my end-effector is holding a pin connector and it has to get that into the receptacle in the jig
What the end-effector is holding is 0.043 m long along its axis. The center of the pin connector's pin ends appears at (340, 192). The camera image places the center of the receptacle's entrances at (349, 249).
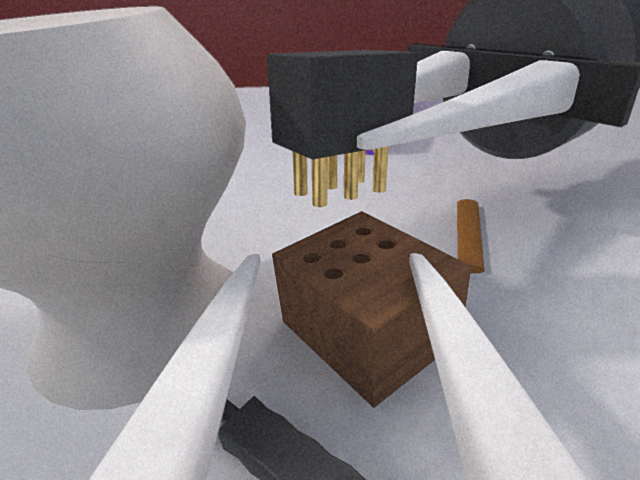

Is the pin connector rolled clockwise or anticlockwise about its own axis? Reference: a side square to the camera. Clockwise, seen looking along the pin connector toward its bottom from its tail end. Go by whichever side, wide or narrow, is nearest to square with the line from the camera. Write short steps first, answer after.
Across its bottom, its midline runs from (305, 199) to (371, 184)
Square to the camera, that would run from (300, 191) to (380, 192)
So it's rolled about 35° anticlockwise
Answer: Anticlockwise
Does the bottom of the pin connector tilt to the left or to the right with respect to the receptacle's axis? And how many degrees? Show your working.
Bottom at (340, 192)
30 mm back along its center line: (341, 100)
If it were straight, that would be at (335, 102)
The difference has a component of 6.2 px to the right
At about 3.28 px/mm, that's 6.2 / 3.28 = 1.9 mm
Its tail end leans asin(1.9 / 30) = 4° that way, so its bottom points to the left
Answer: Left, 4°
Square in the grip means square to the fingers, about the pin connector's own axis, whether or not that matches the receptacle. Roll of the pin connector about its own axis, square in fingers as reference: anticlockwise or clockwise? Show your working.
Across its bottom, its midline runs from (305, 199) to (371, 184)
Square in the fingers, that would run from (307, 201) to (369, 183)
So it's rolled about 6° clockwise
Answer: Clockwise
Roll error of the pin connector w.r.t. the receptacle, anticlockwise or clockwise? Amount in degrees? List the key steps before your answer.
Across its bottom, its midline runs from (305, 199) to (371, 184)
Matched to the receptacle, that would run from (307, 201) to (369, 183)
So it's rolled about 5° clockwise
Answer: Clockwise, 5°
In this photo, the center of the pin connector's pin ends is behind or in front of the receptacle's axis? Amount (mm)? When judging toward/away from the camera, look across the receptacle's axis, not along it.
Behind, 8.5 mm
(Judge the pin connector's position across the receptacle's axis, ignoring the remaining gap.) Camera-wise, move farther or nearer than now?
Nearer
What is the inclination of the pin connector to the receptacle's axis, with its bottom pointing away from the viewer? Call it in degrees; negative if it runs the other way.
-7
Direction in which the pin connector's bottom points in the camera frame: [0.01, 0.90, 0.44]
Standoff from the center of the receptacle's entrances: 18.1 mm
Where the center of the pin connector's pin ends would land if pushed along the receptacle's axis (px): (342, 236)
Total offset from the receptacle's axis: 8.8 mm
